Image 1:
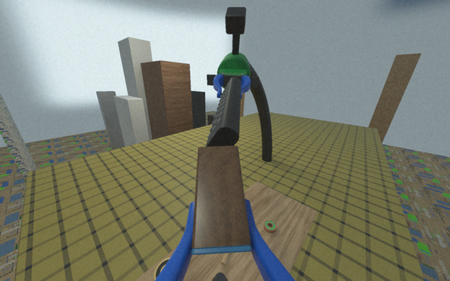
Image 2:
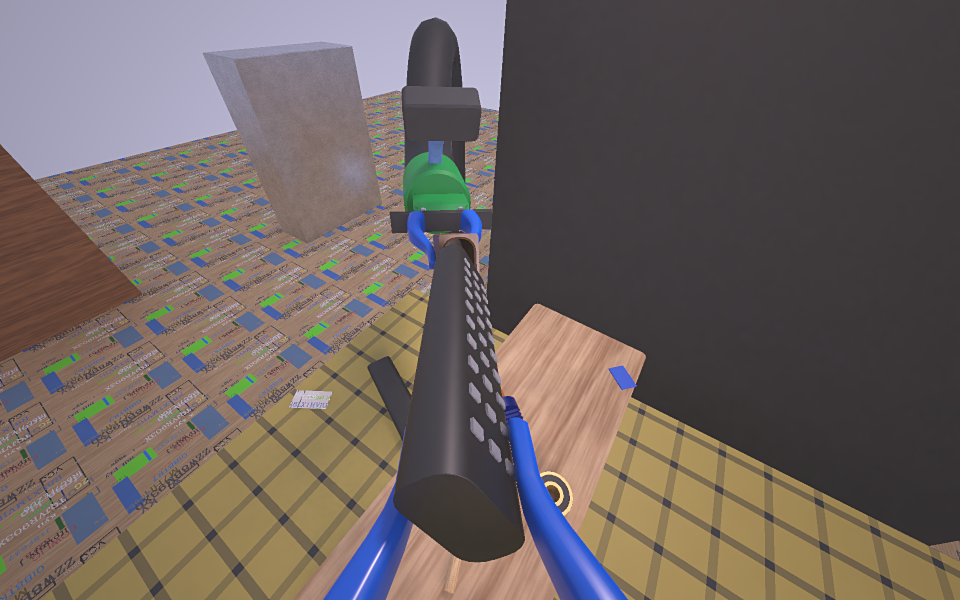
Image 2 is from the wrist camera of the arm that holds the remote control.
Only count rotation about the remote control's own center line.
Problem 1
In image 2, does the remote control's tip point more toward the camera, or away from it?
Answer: away
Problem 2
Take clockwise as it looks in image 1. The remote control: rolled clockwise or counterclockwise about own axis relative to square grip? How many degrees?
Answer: 29.3 degrees clockwise
